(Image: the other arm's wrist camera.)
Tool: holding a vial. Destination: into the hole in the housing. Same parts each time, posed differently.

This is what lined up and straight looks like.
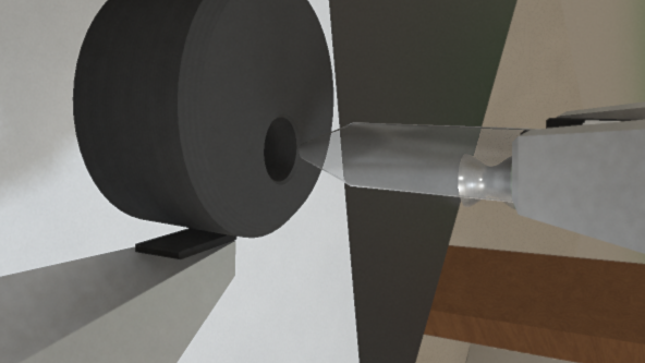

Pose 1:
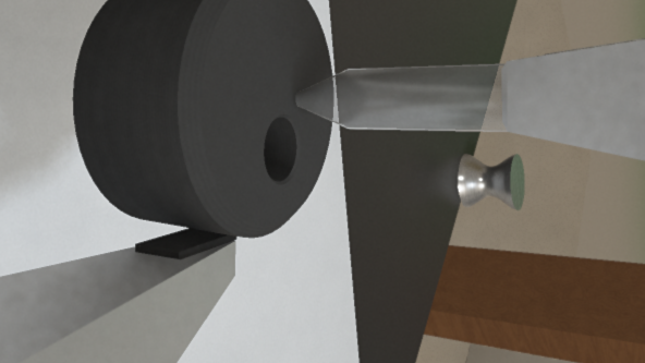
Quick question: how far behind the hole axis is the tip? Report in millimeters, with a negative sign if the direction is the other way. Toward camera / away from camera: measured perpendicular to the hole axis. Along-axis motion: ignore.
3.8
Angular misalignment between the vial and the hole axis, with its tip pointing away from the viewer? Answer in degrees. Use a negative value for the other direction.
-7
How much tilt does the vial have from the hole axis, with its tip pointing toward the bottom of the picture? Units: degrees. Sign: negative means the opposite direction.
1
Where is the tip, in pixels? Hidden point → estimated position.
(298, 99)

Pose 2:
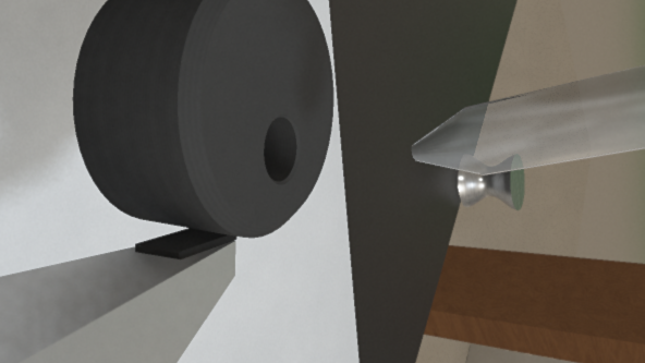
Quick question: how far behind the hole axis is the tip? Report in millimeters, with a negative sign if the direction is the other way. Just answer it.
2.8
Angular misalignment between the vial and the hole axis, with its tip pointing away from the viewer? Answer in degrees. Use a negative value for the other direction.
3
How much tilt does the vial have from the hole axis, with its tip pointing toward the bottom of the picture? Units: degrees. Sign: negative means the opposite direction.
15
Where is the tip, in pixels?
(415, 152)

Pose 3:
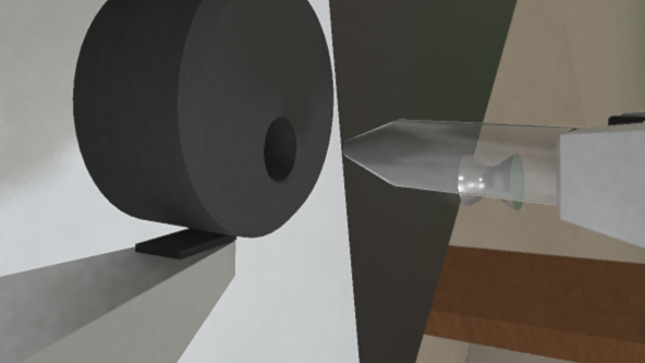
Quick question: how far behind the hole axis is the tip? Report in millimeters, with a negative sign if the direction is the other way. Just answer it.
1.2
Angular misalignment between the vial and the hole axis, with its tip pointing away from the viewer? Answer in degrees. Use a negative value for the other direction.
8
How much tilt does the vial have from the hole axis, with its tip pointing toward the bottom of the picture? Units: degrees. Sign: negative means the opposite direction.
-1
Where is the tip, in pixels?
(346, 148)
